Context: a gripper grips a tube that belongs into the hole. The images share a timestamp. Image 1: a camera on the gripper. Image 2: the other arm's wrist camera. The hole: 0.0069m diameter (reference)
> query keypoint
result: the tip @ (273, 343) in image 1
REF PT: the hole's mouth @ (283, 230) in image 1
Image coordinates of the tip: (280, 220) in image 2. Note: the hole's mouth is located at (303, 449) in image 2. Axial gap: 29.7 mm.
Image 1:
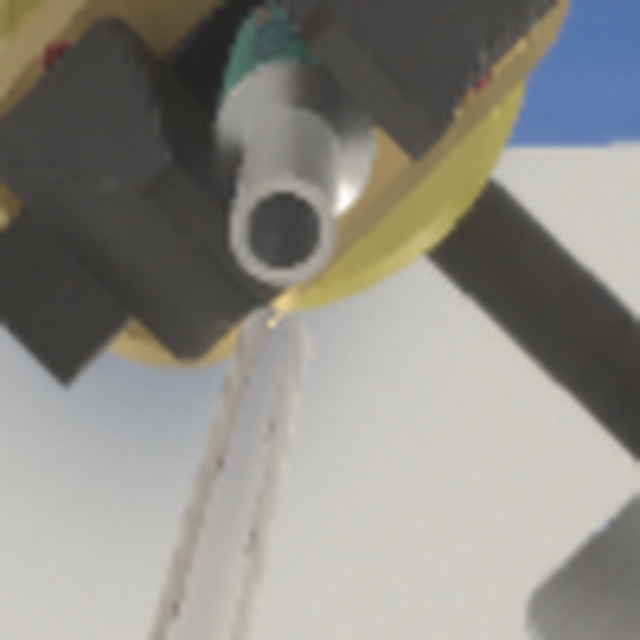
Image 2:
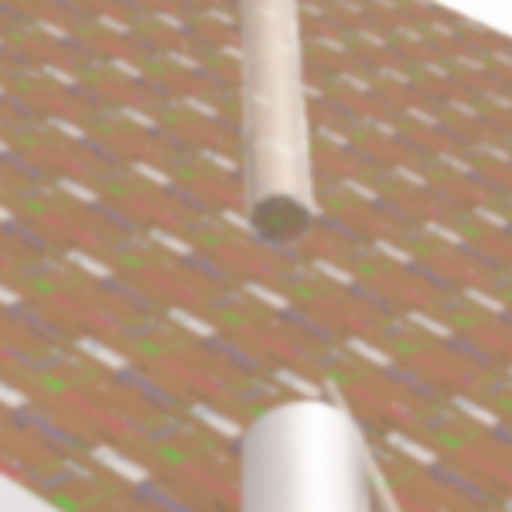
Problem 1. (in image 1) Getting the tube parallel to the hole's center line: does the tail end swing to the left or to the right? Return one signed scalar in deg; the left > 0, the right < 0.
-2
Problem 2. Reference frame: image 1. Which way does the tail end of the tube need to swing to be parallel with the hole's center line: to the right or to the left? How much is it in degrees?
right, 2°
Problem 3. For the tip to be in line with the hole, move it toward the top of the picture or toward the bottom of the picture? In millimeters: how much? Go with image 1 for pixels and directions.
up, 2.2 mm
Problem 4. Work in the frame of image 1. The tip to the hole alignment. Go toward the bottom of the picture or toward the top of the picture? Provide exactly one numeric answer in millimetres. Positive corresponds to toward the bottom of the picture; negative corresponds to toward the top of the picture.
-2.2
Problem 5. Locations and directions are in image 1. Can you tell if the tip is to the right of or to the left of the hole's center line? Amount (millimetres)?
right, 0.1 mm
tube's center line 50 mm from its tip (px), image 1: (223, 544)
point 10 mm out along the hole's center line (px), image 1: (279, 257)
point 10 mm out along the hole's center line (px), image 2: (301, 369)
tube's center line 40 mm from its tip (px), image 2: (269, 26)
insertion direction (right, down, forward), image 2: [0.09, 0.70, -0.71]
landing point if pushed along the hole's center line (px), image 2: (283, 435)
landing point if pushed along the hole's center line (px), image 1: (283, 255)
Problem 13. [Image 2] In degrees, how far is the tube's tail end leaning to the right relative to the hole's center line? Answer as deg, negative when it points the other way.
-1
